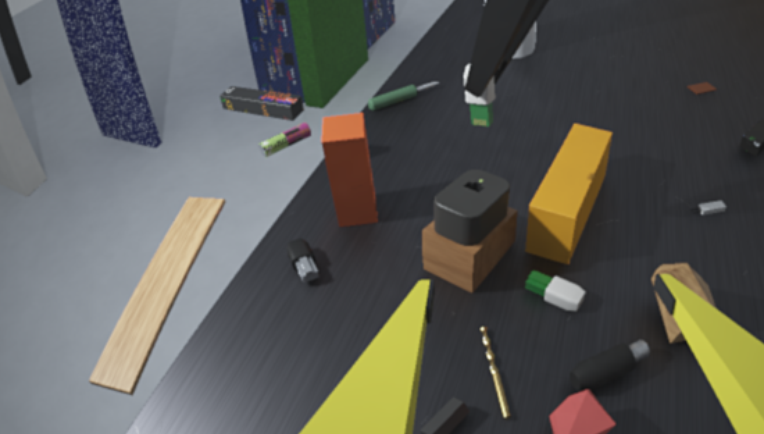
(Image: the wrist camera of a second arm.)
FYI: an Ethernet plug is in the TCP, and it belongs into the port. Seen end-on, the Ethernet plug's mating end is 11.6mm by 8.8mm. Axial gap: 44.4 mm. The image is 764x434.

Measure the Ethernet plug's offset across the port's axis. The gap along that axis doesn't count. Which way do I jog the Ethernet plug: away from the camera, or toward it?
toward
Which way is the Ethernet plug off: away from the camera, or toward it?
away
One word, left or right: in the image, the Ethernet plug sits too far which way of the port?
right
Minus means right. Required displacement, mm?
2.6 mm
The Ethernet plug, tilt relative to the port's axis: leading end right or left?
right
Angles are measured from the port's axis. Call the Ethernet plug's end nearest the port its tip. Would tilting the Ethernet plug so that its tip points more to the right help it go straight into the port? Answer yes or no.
no
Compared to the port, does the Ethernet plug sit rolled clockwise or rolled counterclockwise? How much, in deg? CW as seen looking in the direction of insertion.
Hard to tell from this view: probably between 18° clockwise and 15° counterclockwise. I'd look again from closer, or from another side.
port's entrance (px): [473, 186]
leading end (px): [482, 123]
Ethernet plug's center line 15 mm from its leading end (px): [480, 100]
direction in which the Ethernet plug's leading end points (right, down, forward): [0.08, 0.91, 0.40]
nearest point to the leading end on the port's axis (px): [478, 125]
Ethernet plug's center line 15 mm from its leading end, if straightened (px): [484, 101]
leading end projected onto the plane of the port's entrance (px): [478, 184]
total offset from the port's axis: 4.3 mm
